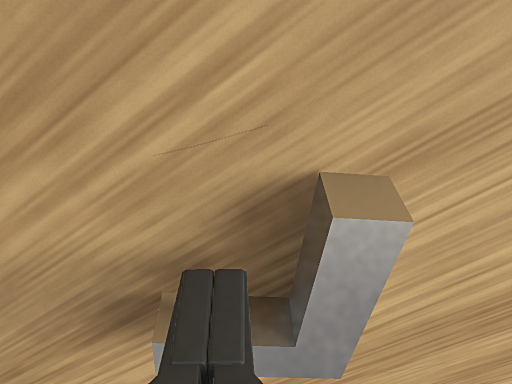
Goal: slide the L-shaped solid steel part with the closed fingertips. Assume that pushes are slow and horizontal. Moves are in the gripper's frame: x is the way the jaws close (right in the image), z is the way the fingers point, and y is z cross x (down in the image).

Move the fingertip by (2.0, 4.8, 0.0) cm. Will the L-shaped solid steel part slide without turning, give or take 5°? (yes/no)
no

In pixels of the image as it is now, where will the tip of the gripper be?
(264, 354)

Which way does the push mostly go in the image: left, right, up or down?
down

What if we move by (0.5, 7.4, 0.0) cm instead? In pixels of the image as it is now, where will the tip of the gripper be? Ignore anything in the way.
(232, 383)
